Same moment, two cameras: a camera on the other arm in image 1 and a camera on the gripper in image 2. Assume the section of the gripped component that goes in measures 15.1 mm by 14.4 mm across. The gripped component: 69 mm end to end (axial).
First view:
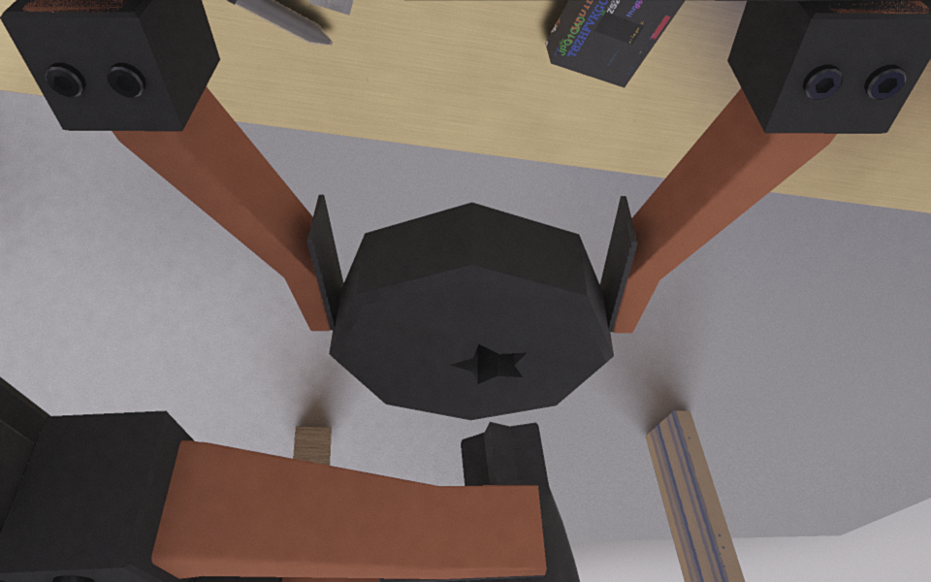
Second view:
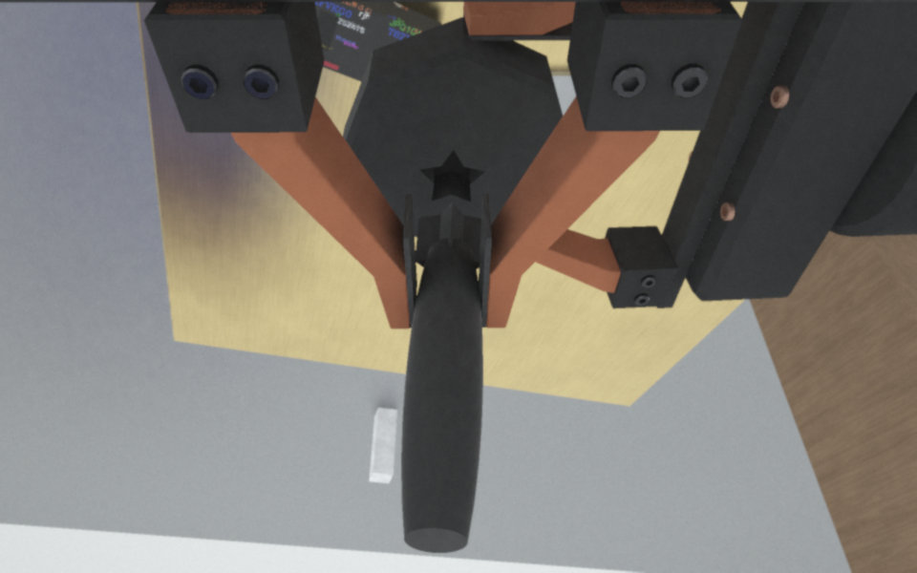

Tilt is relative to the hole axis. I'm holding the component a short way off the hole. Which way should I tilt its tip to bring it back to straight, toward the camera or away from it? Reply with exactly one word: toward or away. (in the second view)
away
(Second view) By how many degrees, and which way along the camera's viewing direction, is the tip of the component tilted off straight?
6° toward the camera
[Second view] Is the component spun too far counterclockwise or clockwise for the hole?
Counterclockwise
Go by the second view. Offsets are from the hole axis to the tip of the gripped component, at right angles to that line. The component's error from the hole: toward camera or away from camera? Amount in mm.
Away from camera, 2 mm.
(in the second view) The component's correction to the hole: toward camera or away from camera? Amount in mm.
Toward camera, 2 mm.
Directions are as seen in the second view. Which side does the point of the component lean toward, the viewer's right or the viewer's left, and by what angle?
The viewer's right, 3°
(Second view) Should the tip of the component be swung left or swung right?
It should be swung left.
